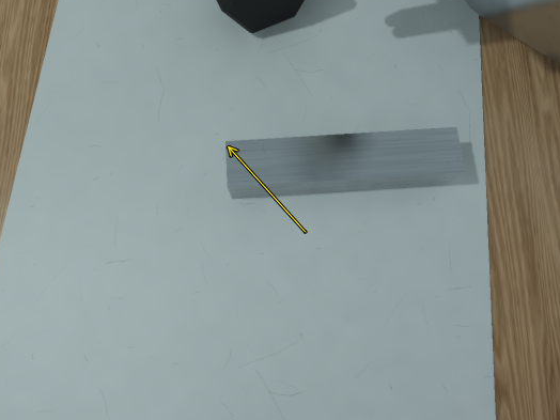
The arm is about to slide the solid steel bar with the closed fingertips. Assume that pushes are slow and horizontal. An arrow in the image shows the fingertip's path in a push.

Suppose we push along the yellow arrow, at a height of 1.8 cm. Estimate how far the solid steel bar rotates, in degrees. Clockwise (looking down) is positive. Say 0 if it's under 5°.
22
